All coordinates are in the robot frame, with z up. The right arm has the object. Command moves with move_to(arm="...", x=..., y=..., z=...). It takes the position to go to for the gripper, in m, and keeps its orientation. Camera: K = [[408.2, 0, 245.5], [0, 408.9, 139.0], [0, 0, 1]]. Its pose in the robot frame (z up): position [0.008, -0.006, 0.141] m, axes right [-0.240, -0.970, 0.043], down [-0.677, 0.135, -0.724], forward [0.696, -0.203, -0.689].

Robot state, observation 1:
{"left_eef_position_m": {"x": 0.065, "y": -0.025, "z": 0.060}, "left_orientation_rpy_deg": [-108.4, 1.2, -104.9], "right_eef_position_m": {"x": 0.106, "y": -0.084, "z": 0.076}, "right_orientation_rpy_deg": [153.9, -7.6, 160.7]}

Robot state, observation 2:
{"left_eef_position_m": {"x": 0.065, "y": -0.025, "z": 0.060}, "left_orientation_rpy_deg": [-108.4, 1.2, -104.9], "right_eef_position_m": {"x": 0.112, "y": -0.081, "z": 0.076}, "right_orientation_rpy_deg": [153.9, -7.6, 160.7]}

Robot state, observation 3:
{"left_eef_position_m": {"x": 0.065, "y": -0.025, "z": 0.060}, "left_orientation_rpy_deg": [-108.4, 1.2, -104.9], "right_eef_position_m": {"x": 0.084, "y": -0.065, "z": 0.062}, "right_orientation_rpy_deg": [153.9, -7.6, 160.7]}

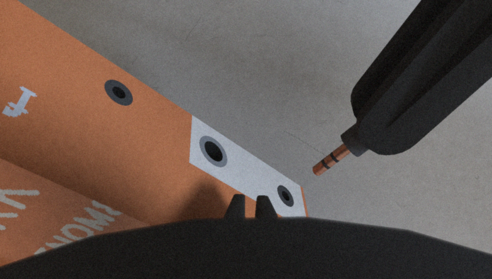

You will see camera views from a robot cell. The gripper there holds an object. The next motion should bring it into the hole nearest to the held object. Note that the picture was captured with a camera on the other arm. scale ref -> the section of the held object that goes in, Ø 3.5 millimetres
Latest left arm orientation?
[-108.4, 1.2, -104.9]
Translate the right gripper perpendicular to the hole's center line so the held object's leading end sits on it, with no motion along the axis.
move_to(arm="right", x=0.083, y=-0.066, z=0.061)
